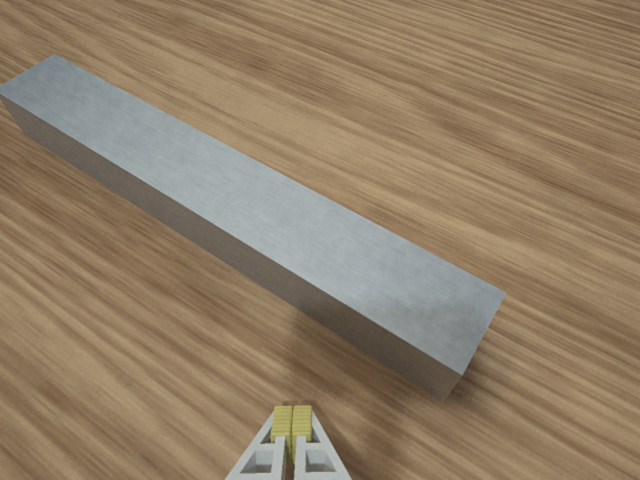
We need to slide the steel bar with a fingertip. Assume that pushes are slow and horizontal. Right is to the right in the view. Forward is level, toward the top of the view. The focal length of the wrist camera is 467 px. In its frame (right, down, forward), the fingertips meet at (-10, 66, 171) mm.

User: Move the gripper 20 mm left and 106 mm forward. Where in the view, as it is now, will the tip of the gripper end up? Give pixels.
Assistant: (260, 198)

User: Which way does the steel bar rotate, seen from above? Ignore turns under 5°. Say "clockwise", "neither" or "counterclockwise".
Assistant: counterclockwise

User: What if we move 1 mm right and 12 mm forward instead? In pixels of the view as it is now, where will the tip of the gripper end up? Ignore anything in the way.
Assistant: (296, 387)

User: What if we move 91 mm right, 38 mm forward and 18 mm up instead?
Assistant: (532, 302)
